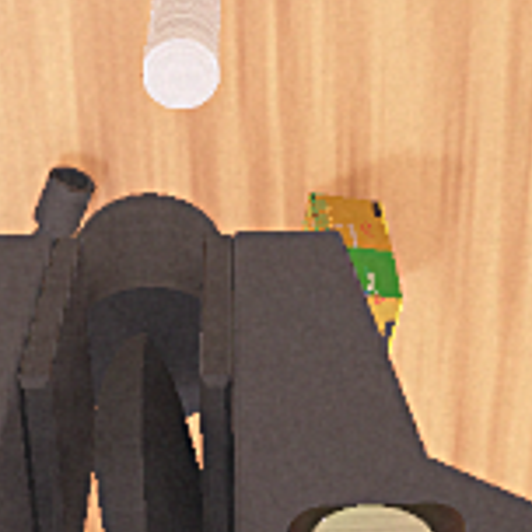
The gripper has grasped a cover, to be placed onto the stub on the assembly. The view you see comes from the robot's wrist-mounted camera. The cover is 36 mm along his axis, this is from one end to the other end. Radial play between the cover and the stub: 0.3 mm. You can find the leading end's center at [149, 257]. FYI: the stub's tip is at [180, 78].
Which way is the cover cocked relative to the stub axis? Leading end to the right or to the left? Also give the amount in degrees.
3.3 degrees left
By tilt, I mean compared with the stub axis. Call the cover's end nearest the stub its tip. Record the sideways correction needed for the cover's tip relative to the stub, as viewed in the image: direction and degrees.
Right, 3.3°
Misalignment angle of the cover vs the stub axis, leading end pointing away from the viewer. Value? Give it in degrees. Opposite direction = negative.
-0.9
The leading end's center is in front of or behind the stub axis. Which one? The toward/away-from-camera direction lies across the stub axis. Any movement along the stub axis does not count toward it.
Behind
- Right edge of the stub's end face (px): [207, 81]
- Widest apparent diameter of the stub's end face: 54 px
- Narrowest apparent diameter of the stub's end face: 49 px
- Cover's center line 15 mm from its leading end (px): [151, 387]
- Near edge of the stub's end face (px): [182, 54]
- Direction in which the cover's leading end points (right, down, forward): [-0.07, -0.50, 0.86]
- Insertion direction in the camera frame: [-0.01, -0.49, 0.87]
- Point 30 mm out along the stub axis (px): [168, 253]
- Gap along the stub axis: 26 mm
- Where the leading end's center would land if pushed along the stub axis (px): [163, 105]
